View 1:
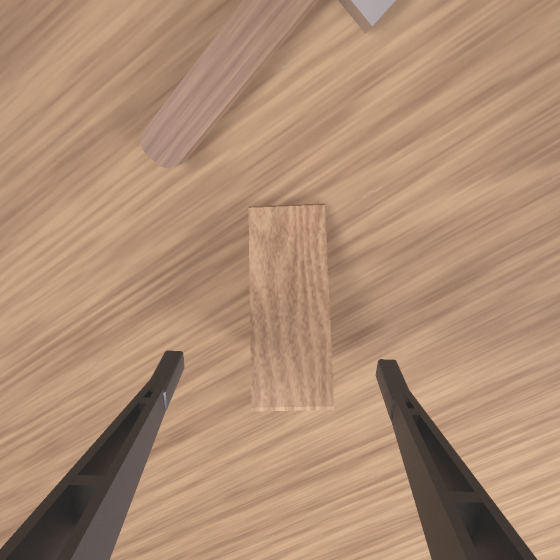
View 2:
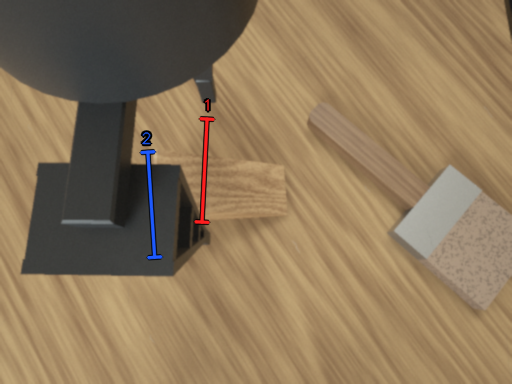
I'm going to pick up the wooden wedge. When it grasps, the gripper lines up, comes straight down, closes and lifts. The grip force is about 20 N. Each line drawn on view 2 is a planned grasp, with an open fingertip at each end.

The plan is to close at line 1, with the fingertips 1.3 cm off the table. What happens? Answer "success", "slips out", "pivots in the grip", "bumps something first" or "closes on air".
success
